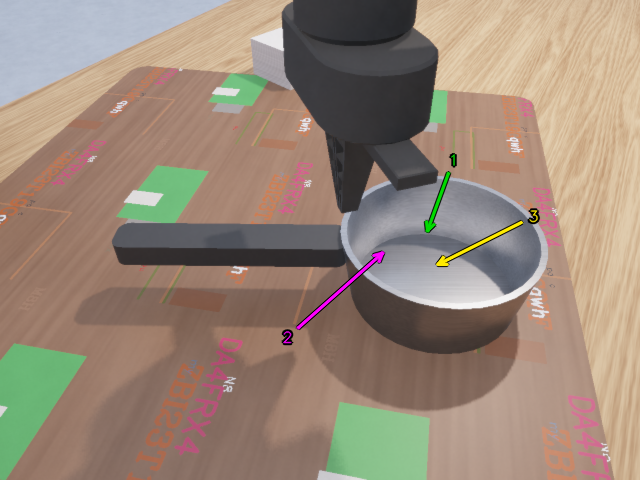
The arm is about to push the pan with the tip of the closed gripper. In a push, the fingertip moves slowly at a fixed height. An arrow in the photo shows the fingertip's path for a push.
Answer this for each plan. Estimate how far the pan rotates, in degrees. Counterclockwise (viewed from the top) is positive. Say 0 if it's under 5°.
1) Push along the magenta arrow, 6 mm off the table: -30
